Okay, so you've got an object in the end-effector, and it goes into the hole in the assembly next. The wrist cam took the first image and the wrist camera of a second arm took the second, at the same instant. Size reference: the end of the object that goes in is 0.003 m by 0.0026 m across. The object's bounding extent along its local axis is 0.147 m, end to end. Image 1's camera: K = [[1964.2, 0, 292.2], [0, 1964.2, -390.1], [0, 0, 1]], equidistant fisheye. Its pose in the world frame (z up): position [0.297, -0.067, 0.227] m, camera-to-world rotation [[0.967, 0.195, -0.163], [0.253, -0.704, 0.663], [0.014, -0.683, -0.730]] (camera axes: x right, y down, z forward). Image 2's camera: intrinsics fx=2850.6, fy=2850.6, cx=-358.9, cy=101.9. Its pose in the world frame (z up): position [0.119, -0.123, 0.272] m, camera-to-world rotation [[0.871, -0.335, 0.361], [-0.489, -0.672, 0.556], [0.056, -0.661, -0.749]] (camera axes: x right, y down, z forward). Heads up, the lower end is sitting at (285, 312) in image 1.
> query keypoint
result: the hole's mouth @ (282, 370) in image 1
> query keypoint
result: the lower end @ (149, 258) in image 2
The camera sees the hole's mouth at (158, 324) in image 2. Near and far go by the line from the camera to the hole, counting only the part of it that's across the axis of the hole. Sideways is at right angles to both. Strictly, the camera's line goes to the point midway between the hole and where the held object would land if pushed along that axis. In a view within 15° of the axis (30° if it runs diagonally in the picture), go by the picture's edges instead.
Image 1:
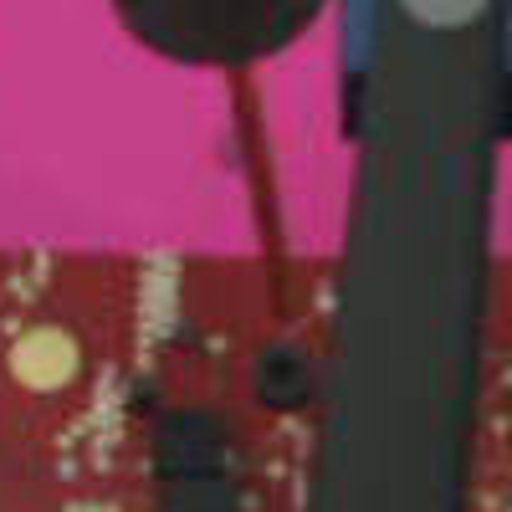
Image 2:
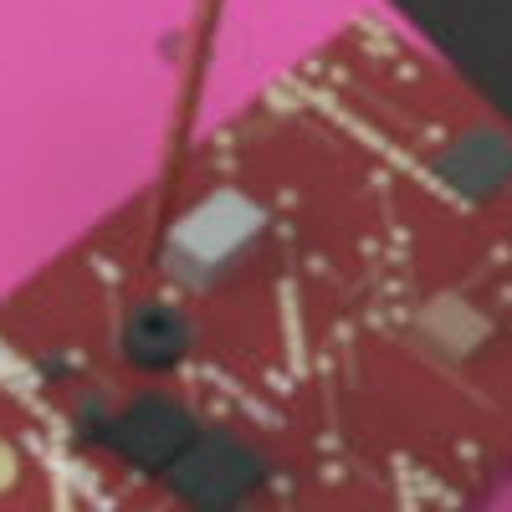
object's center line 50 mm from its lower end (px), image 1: (243, 93)
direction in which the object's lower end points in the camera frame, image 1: [0.07, 0.68, 0.73]
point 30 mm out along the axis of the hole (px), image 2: (213, 153)
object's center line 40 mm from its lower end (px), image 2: (202, 30)
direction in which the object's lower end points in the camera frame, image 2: [0.01, 0.62, 0.79]
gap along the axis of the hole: 8.4 mm
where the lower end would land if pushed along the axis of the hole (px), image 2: (135, 304)
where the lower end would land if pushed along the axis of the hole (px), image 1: (284, 340)
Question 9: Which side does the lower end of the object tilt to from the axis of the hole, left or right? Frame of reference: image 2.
right
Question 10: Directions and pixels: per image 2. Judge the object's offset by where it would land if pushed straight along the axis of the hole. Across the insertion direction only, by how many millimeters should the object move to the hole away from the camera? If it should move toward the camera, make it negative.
-1.8 mm
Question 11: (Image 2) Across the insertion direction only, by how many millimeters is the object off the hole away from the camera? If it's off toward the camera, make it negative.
+1.8 mm
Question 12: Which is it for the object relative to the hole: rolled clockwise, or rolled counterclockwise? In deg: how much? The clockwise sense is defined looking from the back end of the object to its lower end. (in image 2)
Hard to tell from this view: somewhere between 5° clockwise and 41° counterclockwise. A closer look or another angle would help.
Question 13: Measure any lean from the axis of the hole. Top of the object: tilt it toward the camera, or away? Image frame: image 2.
Away
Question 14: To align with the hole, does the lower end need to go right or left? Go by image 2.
right
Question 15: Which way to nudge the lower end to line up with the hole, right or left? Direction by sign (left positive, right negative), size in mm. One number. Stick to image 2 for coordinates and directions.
-3.2
